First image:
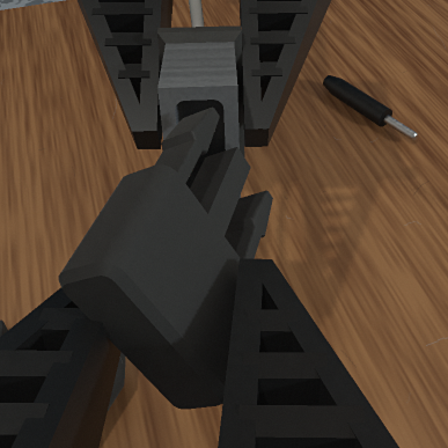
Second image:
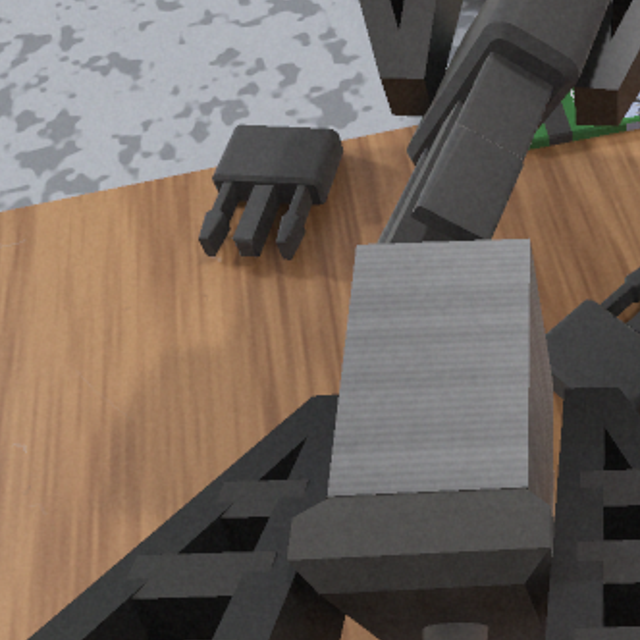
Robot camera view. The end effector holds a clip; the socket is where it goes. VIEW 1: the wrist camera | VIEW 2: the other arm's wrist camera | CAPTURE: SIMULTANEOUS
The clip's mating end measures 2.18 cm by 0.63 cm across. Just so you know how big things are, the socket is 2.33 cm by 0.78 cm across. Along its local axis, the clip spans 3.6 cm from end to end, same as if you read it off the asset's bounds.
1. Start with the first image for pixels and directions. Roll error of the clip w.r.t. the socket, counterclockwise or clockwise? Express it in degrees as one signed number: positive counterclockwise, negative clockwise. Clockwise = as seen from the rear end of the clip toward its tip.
+29

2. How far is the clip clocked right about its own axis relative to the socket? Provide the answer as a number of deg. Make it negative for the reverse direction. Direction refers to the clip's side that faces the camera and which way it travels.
-29
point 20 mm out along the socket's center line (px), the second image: [477, 135]
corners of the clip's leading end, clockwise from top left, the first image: [180, 118], [213, 106], [273, 199], [242, 208]

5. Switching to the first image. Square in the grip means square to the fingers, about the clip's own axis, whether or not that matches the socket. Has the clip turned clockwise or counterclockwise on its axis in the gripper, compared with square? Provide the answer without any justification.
counterclockwise
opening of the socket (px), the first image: [202, 161]
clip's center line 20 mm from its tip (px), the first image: [189, 249]
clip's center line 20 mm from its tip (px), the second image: [492, 103]

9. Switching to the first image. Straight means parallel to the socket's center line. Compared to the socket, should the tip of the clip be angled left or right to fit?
Left.

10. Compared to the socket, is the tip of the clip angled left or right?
Right.

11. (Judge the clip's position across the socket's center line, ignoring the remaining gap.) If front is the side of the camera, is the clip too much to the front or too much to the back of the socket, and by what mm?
Too much to the front, 3 mm.

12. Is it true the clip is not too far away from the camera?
Yes
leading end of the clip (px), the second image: [415, 272]

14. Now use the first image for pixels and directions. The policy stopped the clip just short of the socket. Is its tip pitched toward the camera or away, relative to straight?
Its tip is pitched toward the camera.

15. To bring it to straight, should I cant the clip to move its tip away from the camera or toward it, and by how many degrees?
Tip away from the camera, 5°
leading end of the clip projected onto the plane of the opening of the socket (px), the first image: [228, 147]

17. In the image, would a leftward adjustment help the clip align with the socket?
Yes

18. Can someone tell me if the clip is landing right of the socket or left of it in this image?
It's landing right of it.
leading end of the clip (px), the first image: [228, 160]
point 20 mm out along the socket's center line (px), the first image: [200, 239]
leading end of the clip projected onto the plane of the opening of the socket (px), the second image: [411, 314]
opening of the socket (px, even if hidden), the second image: [469, 325]
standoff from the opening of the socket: 4 mm

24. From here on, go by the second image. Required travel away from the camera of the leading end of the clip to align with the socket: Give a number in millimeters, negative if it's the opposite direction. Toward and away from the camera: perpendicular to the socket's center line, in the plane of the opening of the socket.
+2

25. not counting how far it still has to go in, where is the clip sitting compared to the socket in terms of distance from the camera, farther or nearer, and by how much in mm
nearer, 2 mm
